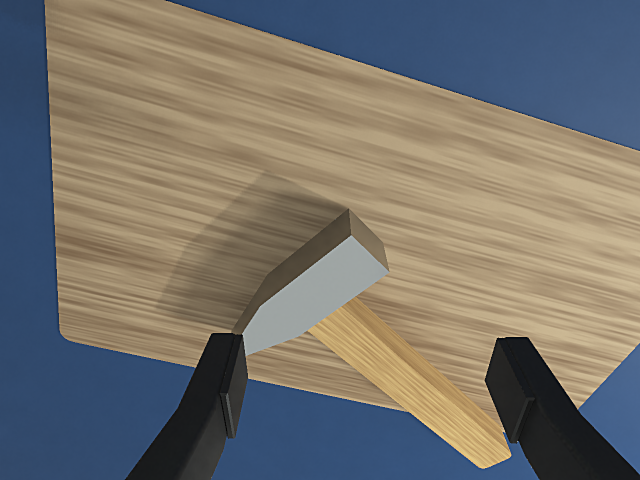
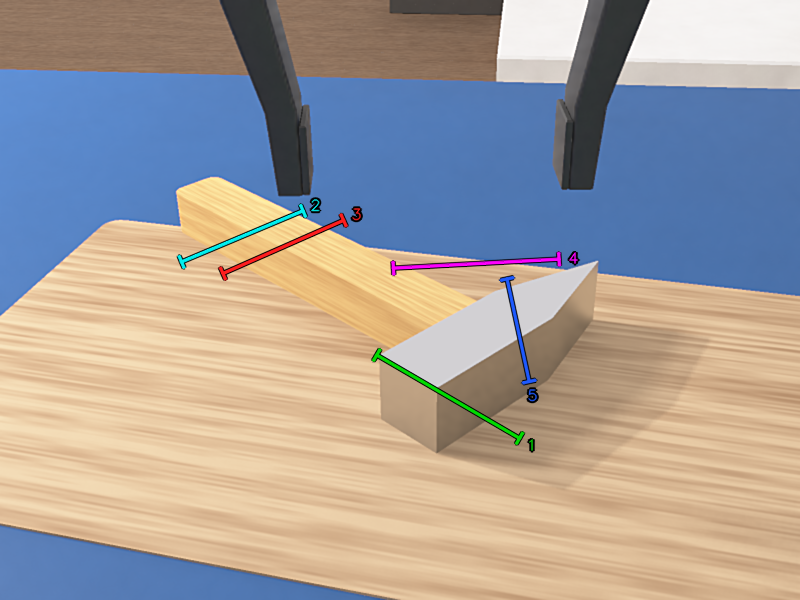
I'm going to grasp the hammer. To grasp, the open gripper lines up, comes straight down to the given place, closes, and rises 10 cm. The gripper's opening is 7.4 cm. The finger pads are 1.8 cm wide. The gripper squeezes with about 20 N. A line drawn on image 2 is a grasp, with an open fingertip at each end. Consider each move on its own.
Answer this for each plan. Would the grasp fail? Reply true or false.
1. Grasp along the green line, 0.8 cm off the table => false
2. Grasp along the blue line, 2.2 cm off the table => false
